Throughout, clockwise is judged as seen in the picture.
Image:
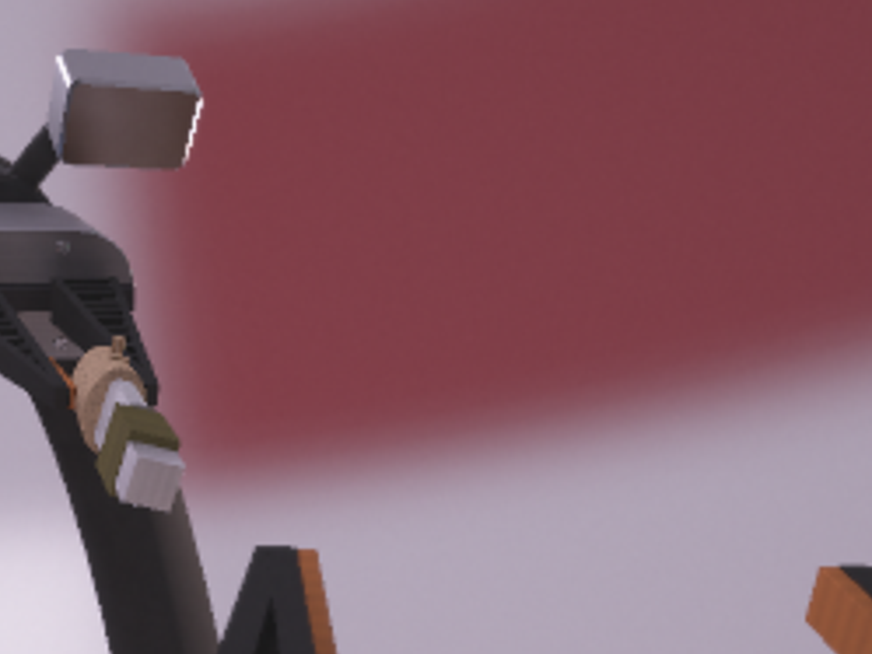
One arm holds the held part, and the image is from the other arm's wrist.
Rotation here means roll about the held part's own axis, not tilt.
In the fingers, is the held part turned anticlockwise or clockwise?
Clockwise
